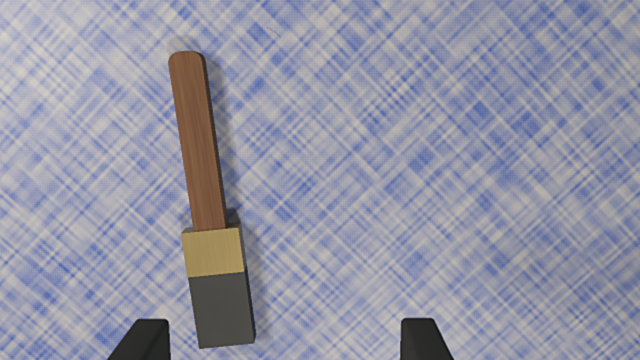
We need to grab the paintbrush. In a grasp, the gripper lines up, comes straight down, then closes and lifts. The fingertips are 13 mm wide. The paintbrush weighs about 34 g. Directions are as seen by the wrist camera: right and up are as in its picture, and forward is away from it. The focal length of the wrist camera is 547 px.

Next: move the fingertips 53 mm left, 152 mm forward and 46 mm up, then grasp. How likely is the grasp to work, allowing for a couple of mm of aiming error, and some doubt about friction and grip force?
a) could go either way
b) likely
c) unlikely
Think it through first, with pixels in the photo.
Open fingertips: [150, 178] and [263, 178]
Their height above the table: 15 mm
Way in: clear.
Between the pads: nothing. They close 3 mm short of it.
Answer: c

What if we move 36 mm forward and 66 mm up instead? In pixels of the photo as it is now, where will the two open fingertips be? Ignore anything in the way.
[200, 118] and [384, 117]
